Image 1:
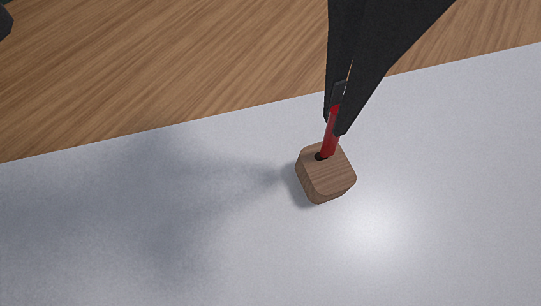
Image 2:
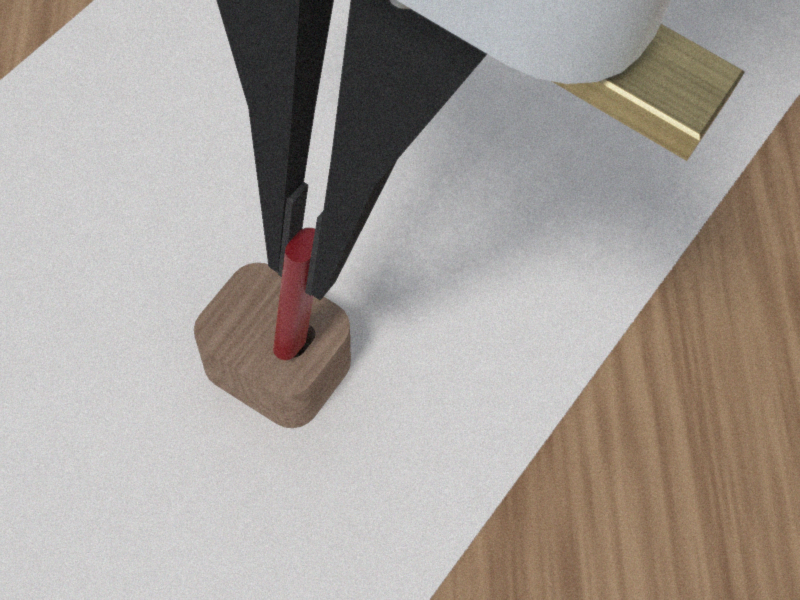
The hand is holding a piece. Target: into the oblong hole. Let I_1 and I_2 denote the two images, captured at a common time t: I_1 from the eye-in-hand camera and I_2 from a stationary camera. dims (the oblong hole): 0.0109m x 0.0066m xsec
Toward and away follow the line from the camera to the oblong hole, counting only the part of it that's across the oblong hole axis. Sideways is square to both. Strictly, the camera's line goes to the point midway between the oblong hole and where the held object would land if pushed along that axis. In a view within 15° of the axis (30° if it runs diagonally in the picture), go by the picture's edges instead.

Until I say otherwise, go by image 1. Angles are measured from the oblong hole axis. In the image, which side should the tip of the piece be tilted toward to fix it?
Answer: Left
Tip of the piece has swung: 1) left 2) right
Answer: 2
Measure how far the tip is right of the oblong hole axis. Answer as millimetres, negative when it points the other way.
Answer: 2.2
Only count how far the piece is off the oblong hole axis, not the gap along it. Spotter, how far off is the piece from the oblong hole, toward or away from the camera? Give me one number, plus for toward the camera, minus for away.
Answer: -2.5 mm
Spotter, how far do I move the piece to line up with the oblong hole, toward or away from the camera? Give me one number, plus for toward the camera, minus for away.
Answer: +2.5 mm
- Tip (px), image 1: (327, 152)
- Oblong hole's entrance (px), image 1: (321, 155)
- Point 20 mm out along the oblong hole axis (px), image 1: (329, 142)
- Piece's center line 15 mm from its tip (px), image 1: (330, 141)
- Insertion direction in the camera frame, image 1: [-0.08, 0.43, 0.90]
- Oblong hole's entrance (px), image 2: (298, 340)
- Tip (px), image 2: (289, 344)
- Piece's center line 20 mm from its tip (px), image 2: (295, 307)
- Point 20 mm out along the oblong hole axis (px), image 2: (294, 305)
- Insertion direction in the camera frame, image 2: [-0.03, 0.47, 0.88]
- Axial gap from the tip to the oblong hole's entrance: 3.0 mm
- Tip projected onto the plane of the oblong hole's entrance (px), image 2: (290, 348)
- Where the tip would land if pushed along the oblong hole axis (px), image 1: (326, 154)
